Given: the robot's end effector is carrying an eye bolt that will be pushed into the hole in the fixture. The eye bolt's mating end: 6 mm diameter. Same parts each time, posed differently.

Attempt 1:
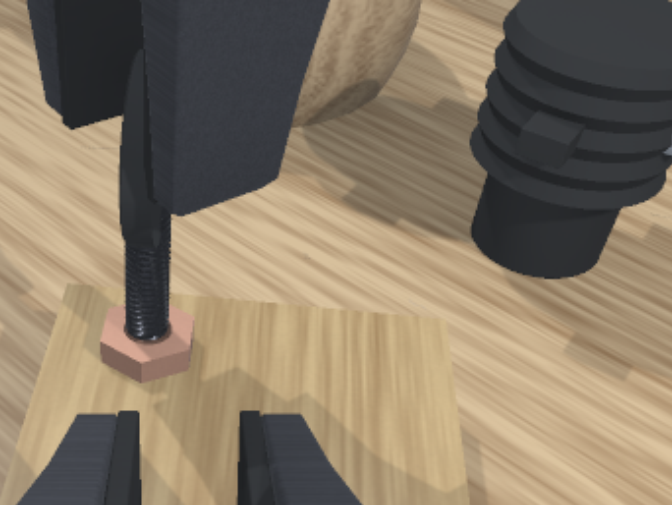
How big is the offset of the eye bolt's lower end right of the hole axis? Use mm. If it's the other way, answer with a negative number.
-0.1
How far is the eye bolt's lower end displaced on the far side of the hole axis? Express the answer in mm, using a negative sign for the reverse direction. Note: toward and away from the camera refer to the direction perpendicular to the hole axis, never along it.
-0.3
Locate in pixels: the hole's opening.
(148, 328)
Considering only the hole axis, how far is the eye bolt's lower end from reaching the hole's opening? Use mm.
0.4 mm

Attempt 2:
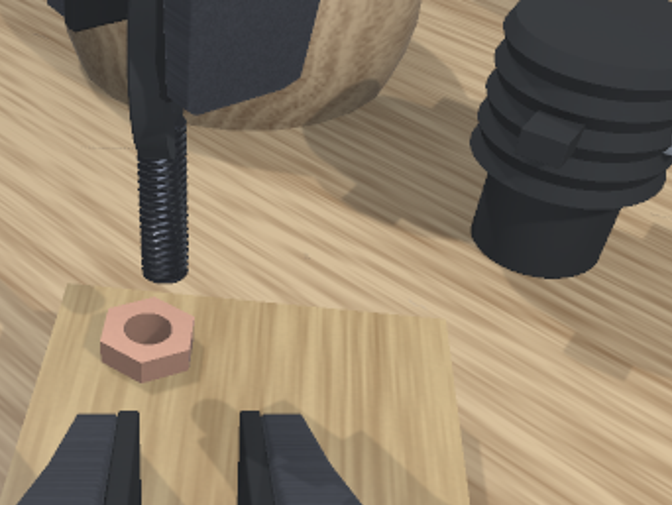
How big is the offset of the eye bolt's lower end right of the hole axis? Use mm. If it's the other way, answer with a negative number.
2.2
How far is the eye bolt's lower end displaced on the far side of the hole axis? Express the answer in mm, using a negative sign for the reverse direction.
-3.3
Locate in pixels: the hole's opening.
(148, 328)
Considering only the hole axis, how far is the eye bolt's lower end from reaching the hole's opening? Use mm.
11.9 mm

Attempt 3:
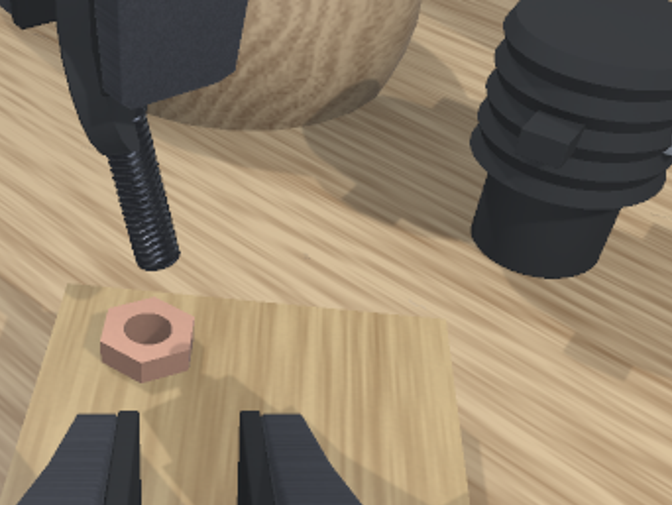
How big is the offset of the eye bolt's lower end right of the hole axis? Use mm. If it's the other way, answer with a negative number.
1.3
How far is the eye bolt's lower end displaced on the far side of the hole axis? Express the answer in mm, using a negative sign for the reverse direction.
0.8
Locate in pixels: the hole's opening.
(148, 328)
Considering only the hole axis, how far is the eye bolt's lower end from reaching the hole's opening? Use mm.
11.0 mm

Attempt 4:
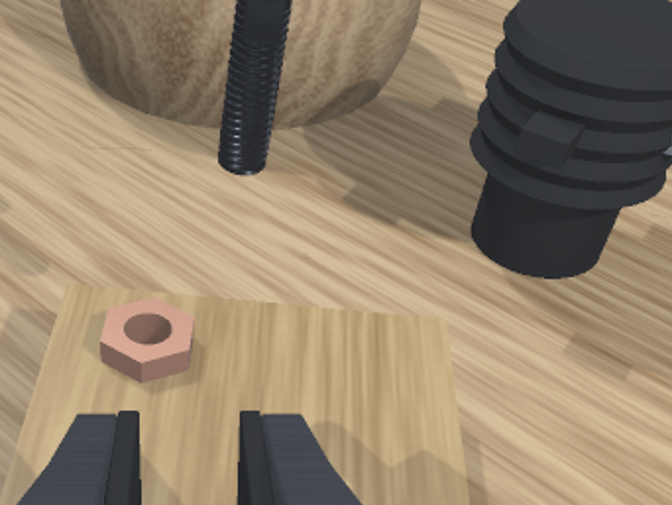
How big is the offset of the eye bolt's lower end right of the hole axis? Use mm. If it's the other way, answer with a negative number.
10.9
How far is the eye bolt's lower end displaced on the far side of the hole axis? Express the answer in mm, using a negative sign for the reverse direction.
1.6
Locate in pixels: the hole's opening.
(148, 328)
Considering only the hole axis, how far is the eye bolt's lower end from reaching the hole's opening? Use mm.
25.1 mm

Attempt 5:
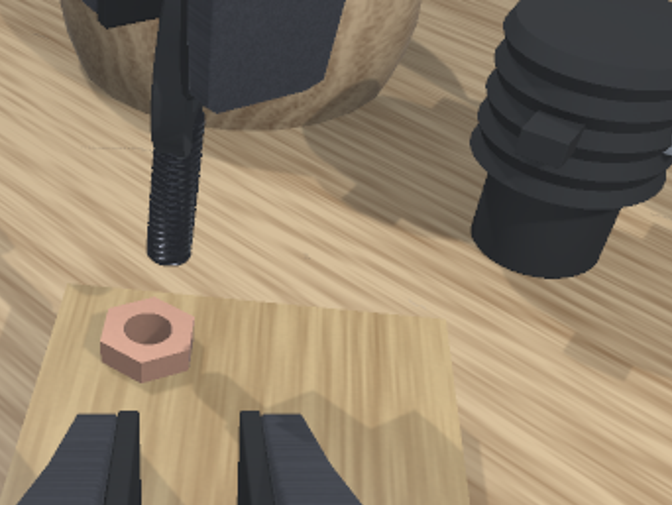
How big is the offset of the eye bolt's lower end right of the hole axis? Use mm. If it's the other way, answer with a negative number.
2.6
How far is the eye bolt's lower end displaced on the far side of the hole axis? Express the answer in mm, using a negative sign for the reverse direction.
1.6
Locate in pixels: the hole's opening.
(148, 328)
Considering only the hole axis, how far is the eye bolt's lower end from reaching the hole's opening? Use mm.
11.3 mm

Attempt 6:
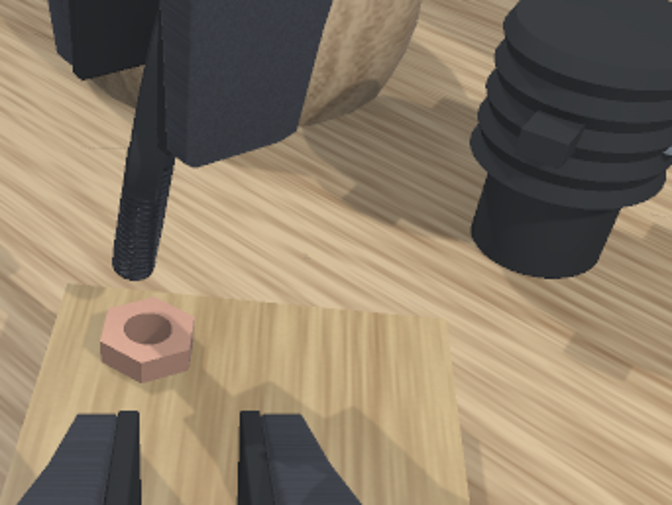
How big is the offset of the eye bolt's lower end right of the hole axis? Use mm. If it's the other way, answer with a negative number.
-2.0
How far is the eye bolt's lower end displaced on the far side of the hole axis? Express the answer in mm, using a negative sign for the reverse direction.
5.2
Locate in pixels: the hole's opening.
(148, 328)
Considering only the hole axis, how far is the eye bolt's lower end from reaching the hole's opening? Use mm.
6.7 mm

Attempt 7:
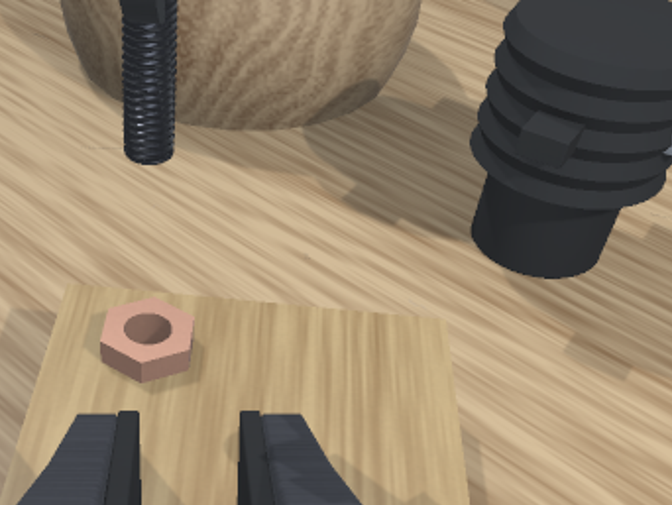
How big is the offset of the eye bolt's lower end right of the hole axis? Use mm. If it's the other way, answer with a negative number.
0.0
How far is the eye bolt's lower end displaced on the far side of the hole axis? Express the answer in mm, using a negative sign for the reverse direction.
0.0
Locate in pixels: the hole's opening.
(148, 328)
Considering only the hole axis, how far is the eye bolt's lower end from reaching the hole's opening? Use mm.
26.6 mm

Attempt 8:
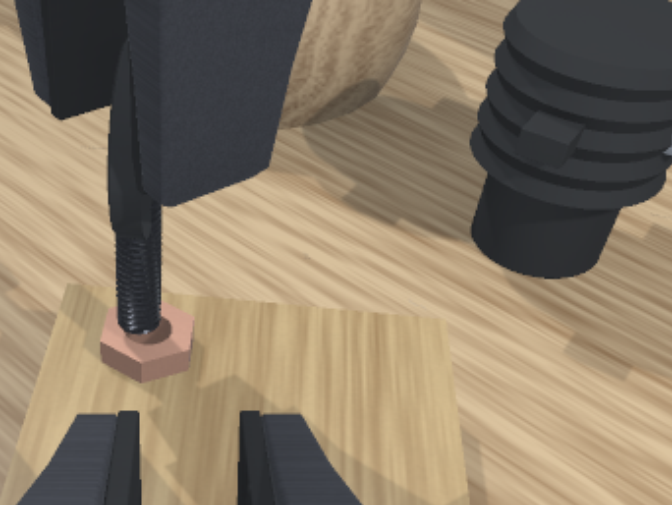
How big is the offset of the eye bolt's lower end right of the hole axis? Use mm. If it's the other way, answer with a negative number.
-1.3
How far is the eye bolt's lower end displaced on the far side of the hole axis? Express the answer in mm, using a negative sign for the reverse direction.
-0.8
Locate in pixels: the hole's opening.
(148, 328)
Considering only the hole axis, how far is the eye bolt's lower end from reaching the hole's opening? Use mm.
2.0 mm
